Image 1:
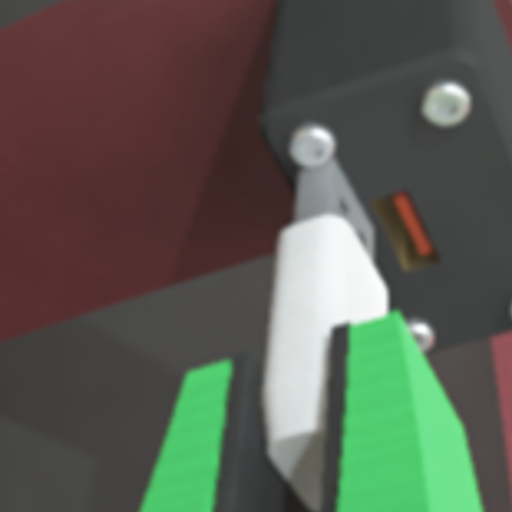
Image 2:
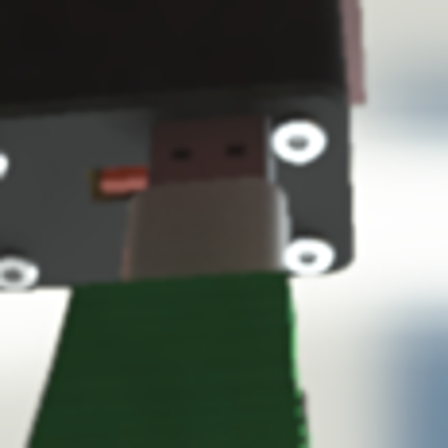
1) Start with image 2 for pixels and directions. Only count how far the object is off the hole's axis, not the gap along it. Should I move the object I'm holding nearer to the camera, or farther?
I should move it farther.
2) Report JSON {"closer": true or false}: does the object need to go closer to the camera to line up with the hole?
{"closer": false}
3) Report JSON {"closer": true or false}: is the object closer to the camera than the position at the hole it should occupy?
{"closer": true}
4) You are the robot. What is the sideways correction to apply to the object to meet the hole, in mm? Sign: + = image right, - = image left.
-6.6 mm
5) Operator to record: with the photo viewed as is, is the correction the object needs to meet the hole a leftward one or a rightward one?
Leftward
